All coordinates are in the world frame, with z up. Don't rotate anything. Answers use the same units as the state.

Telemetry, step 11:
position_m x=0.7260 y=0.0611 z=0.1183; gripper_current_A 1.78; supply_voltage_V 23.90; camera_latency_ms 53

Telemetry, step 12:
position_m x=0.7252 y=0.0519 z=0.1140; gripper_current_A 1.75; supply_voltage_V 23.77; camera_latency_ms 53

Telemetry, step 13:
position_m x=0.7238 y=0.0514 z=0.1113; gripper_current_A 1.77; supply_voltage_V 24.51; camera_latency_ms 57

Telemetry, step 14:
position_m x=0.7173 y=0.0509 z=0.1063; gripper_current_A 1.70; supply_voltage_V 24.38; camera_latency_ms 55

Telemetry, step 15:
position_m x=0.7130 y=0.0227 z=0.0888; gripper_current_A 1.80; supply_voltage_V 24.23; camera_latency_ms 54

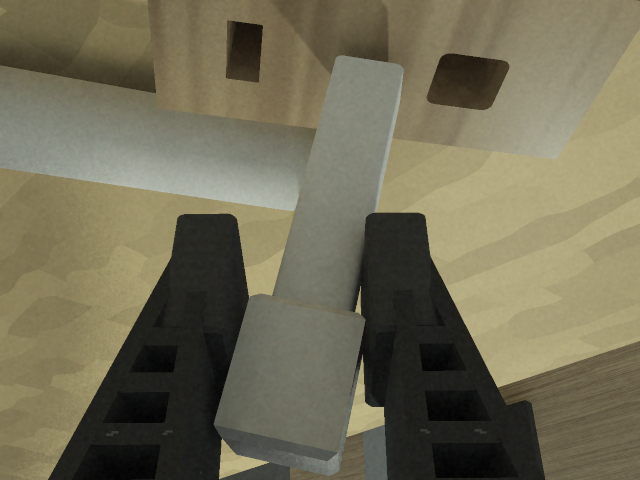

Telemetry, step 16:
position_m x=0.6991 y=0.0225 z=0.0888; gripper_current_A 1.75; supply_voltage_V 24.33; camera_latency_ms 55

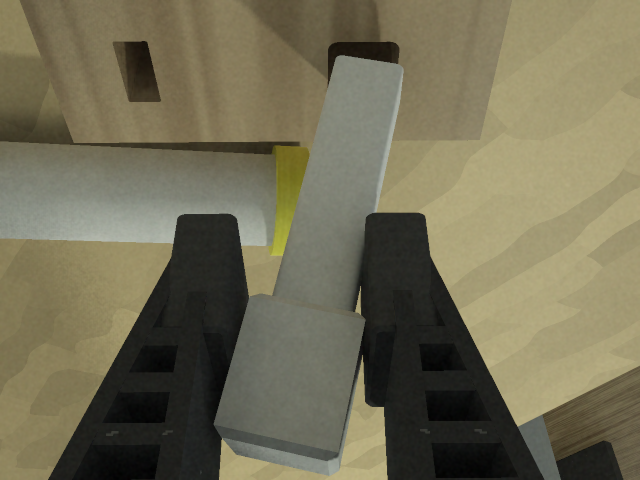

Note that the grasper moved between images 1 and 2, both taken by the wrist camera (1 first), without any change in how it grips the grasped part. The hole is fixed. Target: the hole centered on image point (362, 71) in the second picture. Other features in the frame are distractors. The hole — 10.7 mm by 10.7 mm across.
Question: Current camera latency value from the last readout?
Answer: 55 ms
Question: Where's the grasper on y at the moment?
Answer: 0.0225
